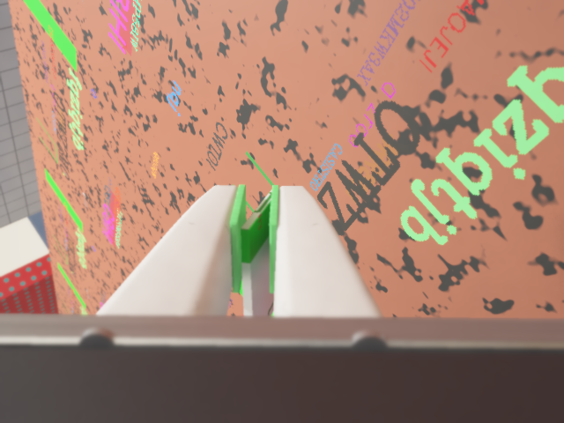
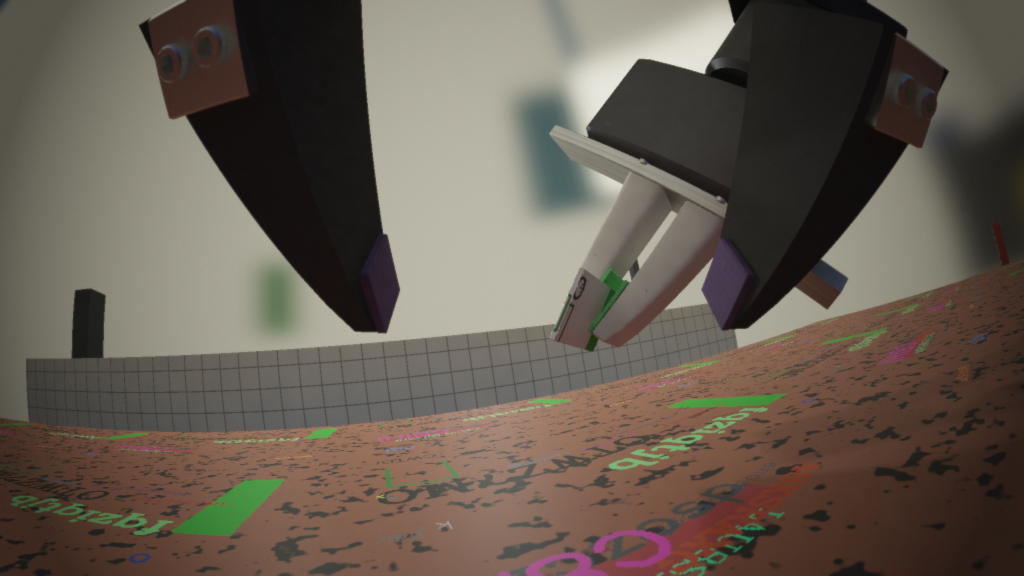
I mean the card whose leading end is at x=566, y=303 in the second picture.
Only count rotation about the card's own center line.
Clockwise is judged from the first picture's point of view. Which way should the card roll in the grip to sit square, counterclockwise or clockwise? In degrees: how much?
15.2° counterclockwise

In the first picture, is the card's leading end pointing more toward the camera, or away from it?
away
